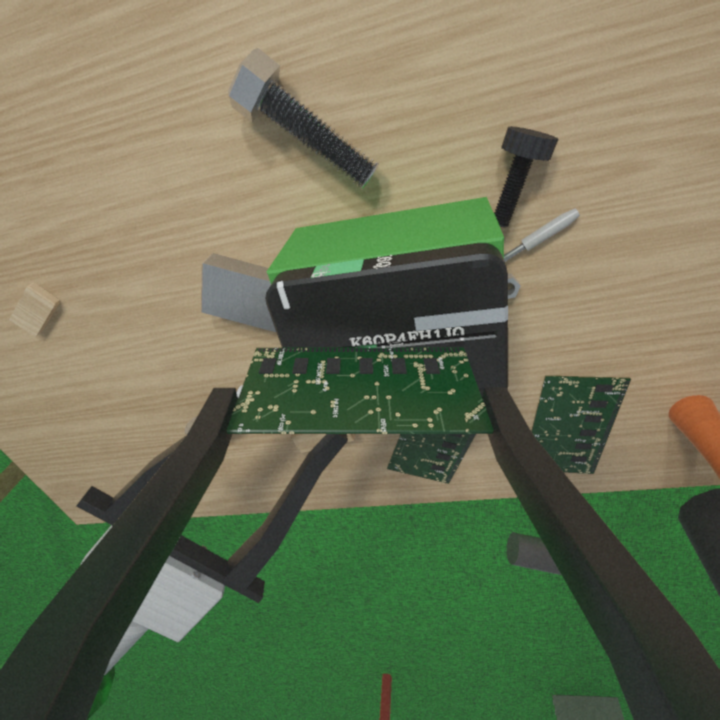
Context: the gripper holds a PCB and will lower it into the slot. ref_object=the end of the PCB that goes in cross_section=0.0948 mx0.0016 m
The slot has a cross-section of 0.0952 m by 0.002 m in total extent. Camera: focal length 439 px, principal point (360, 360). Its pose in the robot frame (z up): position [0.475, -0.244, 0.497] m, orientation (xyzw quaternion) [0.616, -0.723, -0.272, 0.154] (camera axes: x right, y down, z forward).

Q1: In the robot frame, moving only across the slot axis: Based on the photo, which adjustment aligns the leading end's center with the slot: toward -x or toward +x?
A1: -x
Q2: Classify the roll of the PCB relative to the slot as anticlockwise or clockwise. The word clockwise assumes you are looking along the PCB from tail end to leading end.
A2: clockwise
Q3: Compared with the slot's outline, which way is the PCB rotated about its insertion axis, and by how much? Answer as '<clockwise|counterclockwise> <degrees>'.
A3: clockwise 11
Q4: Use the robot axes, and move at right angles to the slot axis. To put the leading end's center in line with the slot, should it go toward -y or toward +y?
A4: -y
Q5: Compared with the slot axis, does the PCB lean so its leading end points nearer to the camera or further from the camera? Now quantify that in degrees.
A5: further, 2°
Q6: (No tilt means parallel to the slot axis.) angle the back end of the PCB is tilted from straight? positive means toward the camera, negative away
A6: +2°
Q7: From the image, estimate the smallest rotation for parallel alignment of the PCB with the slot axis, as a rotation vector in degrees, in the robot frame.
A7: [-7, 0, 0]
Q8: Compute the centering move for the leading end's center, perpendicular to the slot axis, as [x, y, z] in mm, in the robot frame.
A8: [-4.2, -13.0, 0.0]
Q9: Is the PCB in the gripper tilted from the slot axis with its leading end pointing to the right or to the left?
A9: left
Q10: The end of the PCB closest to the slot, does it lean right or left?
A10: It leans left.
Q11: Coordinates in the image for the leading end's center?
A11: (360, 348)
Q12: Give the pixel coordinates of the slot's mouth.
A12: (390, 344)
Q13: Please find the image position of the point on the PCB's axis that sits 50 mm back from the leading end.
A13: (360, 423)
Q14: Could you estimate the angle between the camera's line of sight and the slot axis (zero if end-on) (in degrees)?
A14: 34°
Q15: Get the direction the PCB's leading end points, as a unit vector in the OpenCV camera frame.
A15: [0.00, -0.57, 0.82]
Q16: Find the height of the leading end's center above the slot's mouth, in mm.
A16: 7.2 mm
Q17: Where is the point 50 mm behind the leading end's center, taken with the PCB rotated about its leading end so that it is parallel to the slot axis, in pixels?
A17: (344, 425)
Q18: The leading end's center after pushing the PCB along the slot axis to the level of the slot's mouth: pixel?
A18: (361, 340)
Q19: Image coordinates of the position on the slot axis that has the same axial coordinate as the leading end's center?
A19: (389, 353)
